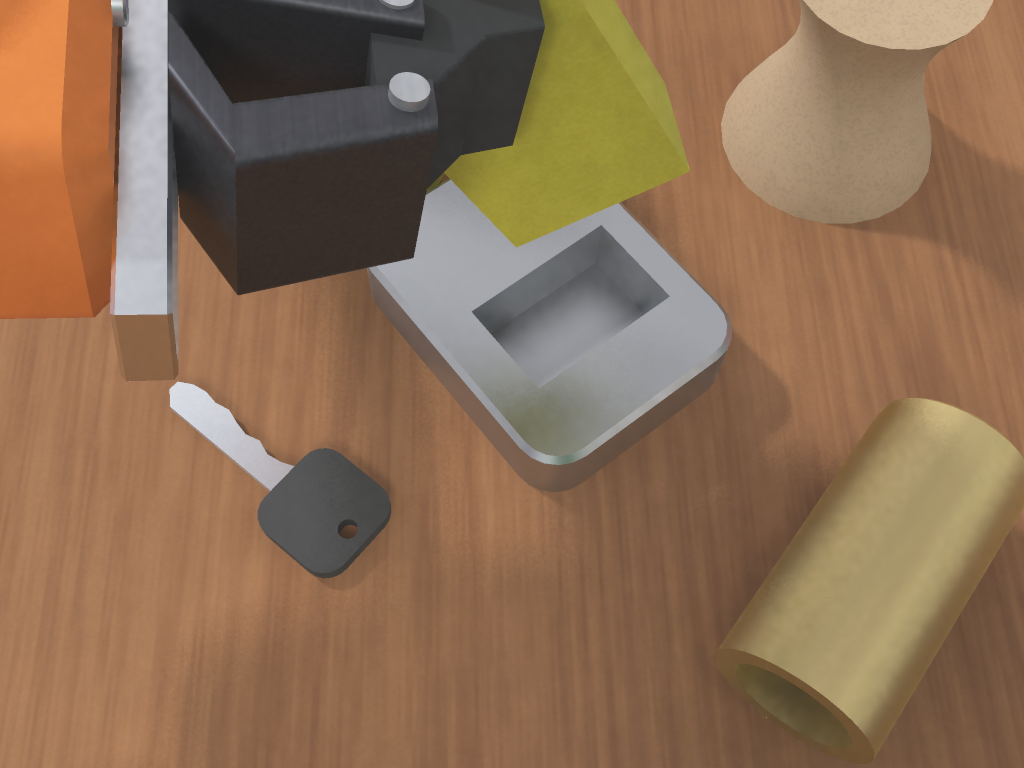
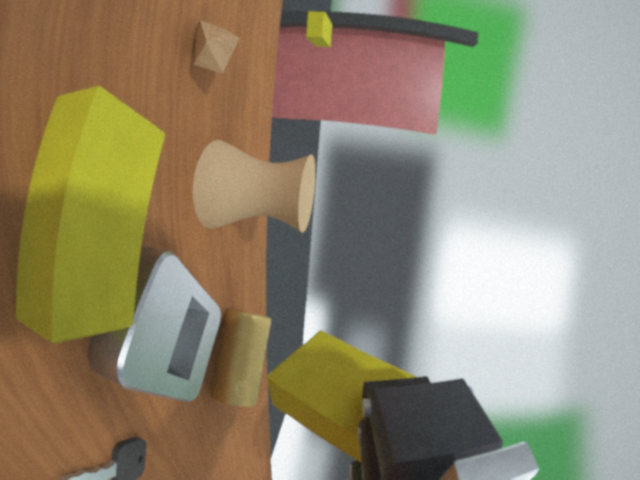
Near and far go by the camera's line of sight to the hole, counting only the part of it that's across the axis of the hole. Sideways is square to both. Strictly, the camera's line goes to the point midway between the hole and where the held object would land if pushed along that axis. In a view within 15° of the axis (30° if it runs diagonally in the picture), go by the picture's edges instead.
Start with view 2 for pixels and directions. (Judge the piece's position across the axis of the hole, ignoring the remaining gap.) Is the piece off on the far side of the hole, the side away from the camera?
Yes
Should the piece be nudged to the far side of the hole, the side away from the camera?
No
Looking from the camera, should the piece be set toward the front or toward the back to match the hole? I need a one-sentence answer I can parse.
It should be set toward the front.
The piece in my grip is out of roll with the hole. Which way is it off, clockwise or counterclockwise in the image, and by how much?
Clockwise, by 28.6°.
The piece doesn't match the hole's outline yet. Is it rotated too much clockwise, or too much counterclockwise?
It's rotated too much clockwise.
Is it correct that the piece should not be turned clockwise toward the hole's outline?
Yes
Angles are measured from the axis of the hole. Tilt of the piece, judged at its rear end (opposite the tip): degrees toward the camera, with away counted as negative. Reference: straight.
20.8°
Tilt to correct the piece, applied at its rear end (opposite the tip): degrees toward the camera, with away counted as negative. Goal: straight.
-20.8°
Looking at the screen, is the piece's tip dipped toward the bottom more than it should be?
No
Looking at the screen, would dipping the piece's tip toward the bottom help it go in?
Yes
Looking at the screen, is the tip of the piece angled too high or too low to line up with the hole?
Too high
